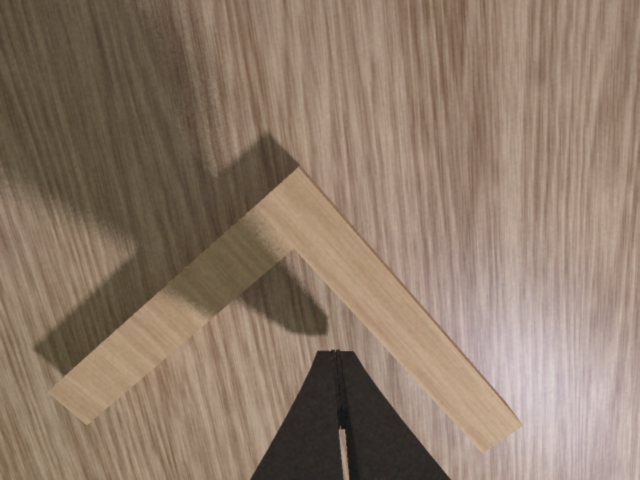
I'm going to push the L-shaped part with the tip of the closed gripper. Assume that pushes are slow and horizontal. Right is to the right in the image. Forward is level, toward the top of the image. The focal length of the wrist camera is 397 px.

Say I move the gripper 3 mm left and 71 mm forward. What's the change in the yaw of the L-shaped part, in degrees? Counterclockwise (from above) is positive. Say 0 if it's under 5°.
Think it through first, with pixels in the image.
The push goes from (335, 358) to (328, 177).
In the image, it goes mostly up.
The center of mass is at (295, 315).
The push's line passes right of the center of mass.
Pushing up, right of the center of mass, turns it counterclockwise.
Answer: 26

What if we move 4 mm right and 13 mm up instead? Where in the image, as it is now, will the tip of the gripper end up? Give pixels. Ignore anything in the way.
(346, 375)

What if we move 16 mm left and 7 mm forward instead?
(293, 342)
